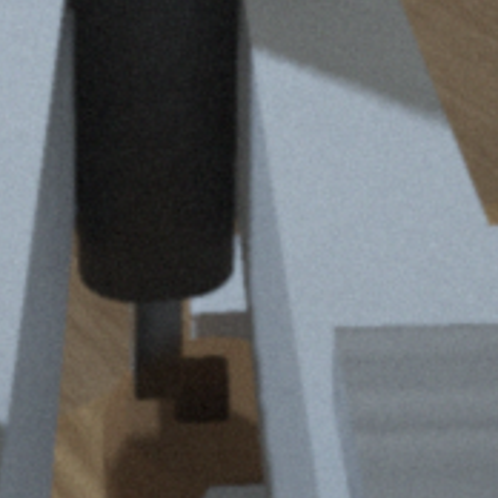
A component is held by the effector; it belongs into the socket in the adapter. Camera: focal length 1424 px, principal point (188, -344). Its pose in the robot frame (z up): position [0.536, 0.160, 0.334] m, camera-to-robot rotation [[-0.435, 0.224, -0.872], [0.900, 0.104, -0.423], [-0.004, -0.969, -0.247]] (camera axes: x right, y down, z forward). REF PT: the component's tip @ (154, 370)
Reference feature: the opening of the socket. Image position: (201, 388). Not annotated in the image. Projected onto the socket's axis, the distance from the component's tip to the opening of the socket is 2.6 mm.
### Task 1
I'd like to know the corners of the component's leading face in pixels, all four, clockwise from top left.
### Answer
(127, 343), (173, 340), (182, 399), (134, 403)
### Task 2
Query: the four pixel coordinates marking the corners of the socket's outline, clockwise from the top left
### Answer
(171, 356), (228, 355), (233, 422), (173, 423)
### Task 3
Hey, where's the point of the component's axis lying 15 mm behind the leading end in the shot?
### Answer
(154, 173)
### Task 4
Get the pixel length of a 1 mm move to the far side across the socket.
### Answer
10.1
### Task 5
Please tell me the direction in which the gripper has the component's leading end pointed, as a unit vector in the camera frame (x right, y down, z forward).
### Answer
[-0.01, 0.98, 0.20]
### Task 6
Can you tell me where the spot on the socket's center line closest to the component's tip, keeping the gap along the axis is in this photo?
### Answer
(201, 356)
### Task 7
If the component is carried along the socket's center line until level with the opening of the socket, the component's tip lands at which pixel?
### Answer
(154, 403)
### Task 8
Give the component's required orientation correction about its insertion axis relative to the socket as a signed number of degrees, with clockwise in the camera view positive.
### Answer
5.3°
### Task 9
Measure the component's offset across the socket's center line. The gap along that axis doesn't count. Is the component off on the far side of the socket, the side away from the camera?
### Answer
No
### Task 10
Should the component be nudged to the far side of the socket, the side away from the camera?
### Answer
Yes
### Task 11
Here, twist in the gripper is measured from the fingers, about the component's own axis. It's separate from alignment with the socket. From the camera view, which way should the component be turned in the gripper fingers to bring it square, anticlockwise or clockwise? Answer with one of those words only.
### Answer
clockwise
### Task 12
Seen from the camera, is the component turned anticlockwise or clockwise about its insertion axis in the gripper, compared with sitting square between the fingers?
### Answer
Anticlockwise
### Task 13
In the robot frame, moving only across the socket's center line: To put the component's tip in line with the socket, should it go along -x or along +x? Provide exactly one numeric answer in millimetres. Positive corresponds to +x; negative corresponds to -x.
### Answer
-2.7
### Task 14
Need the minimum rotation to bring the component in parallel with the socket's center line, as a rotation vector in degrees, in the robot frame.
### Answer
[0, 0, 0]
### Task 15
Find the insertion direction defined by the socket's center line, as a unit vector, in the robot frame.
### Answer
[0.04, 0.02, -1.00]
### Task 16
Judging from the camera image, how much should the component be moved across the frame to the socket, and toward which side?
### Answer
3.3 mm toward the right
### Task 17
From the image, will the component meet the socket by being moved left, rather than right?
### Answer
No
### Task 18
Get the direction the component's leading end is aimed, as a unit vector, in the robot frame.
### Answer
[0.04, 0.01, -1.00]
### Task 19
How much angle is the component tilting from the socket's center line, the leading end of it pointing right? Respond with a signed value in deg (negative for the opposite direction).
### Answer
-0.5
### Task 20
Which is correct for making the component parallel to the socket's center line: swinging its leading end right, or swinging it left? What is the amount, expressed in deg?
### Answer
0.5° right
